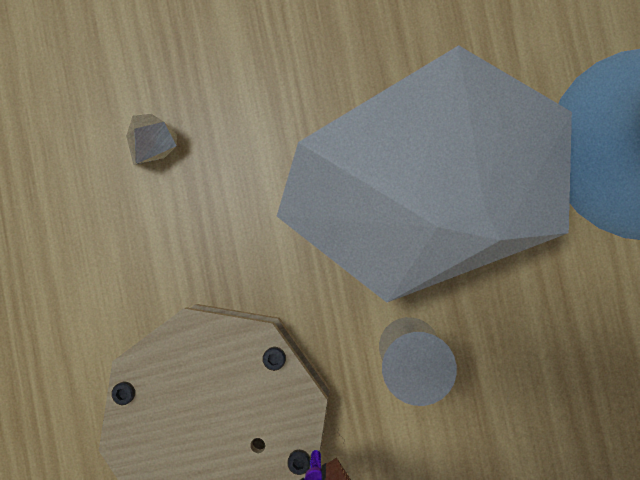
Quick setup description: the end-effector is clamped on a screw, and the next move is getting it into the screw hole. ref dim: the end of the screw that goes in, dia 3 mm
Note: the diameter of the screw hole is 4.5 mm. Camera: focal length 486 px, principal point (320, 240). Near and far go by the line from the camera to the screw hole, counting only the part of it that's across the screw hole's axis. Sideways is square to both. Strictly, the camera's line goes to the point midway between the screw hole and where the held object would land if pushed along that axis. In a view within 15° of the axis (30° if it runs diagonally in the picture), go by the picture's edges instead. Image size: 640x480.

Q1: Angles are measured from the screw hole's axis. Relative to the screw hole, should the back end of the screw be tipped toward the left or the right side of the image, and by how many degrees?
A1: Toward the left side, 5 degrees

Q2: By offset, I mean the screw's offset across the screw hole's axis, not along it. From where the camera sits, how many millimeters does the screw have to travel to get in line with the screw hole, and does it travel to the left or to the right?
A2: 16.8 mm, to the left
